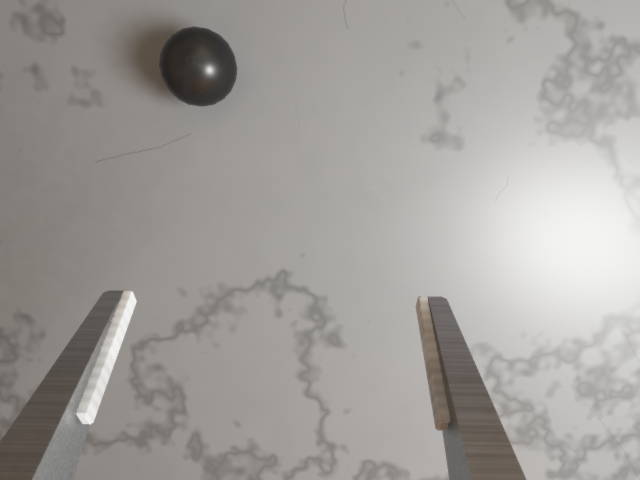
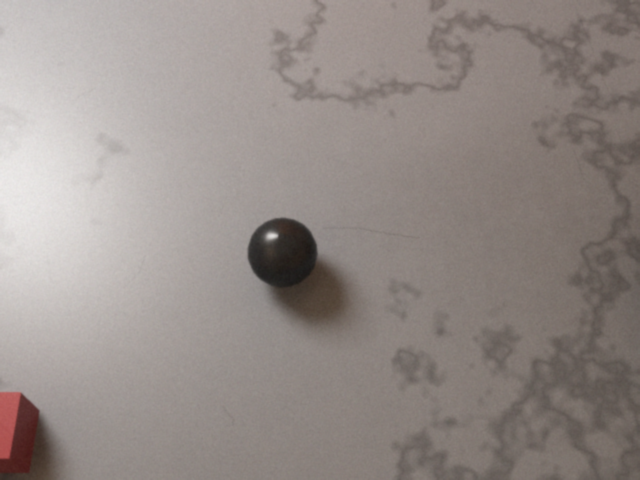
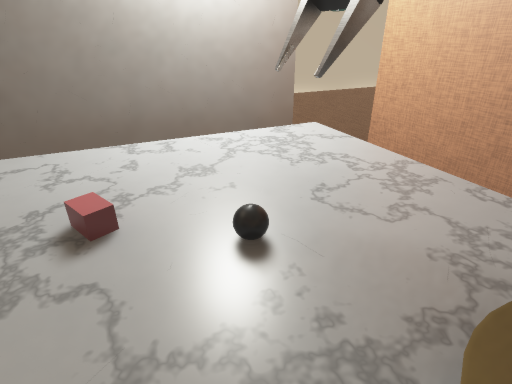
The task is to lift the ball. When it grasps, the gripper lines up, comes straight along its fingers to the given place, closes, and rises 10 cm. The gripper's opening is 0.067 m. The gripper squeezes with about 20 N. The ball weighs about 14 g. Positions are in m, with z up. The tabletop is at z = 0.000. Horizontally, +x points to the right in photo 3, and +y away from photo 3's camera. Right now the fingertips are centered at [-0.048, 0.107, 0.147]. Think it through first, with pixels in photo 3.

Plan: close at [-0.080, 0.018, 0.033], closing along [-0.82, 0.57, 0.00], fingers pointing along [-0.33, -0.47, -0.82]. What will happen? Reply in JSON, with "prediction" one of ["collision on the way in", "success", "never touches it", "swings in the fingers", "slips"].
Open fingertips: [236, 205] and [297, 226]
Their height above the table: 0.033 m
Way in: clear.
The fingers overlap it by 0.005 m from their tips.
They meet a corner or a slope.
That's too steep for friction to hold.
Answer: {"prediction": "slips"}
